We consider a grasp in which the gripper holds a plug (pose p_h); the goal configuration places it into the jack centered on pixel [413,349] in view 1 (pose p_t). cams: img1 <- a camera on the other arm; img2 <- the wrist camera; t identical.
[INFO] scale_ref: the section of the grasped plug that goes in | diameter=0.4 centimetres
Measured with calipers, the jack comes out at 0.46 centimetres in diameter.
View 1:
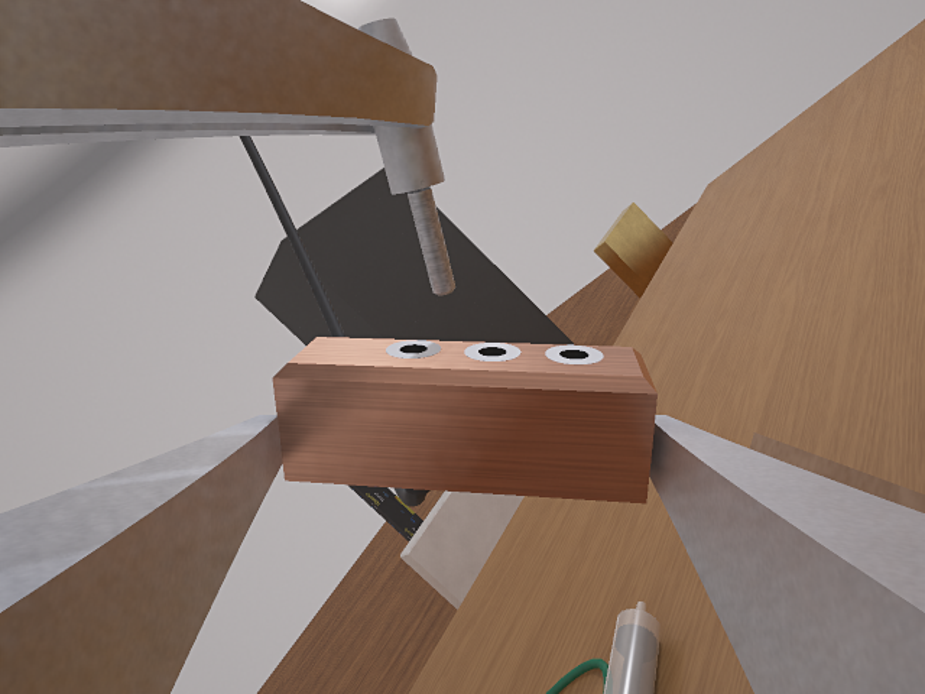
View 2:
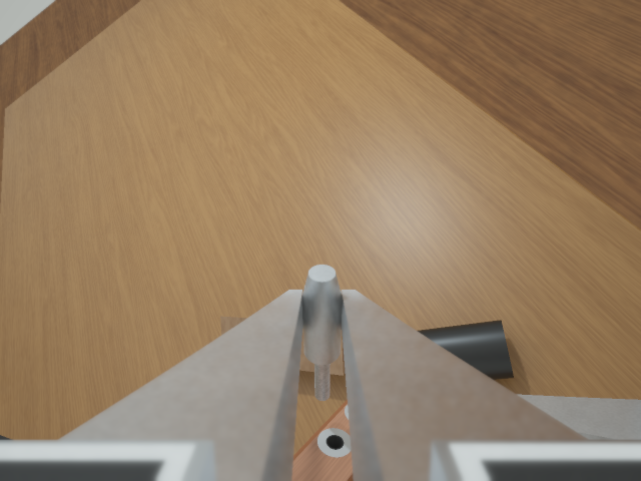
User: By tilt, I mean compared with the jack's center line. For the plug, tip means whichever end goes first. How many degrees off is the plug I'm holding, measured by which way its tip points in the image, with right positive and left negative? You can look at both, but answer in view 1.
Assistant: 13°

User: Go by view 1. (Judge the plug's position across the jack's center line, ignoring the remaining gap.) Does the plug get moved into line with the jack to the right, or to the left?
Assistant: left

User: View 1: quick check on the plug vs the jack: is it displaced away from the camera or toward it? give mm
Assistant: away from the camera, 6.8 mm

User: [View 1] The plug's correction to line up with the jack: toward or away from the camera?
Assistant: Toward
